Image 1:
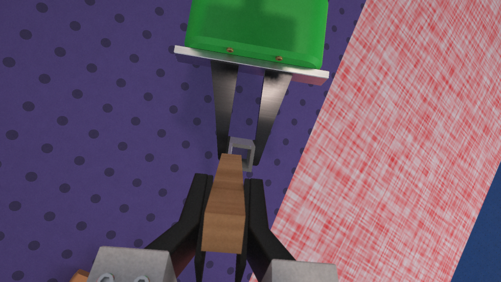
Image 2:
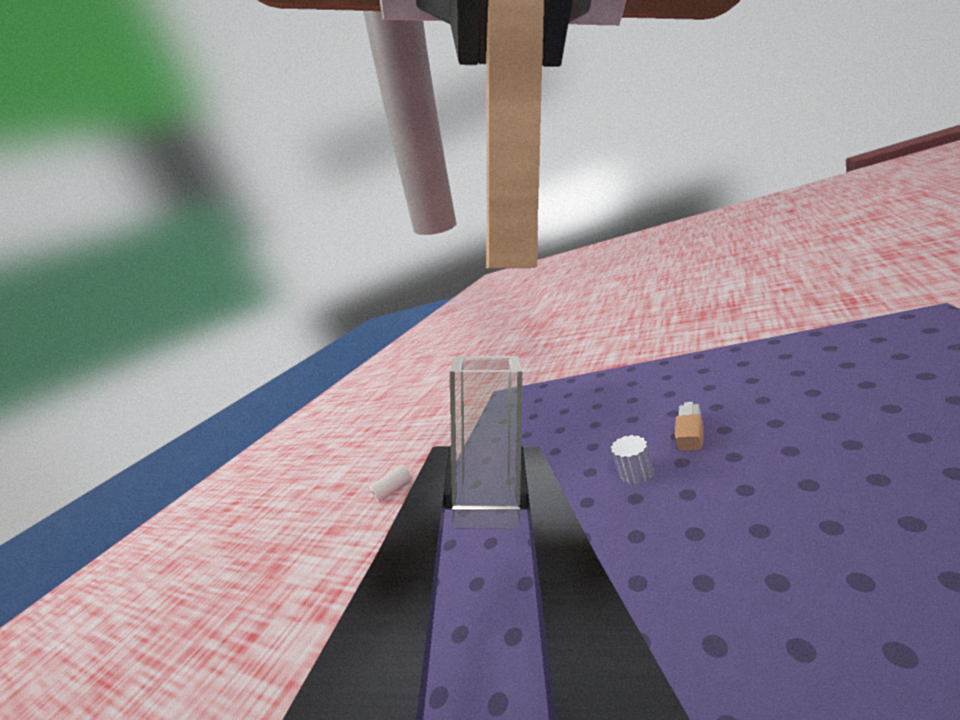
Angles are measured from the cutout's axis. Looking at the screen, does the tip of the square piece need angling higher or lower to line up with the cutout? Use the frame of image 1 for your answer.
Lower
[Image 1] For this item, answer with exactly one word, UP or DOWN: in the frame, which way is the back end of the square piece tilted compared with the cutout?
DOWN
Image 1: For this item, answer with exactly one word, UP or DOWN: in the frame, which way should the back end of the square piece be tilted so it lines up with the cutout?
UP
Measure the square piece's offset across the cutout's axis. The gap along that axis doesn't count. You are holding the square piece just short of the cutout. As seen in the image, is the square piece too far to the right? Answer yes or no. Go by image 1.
No
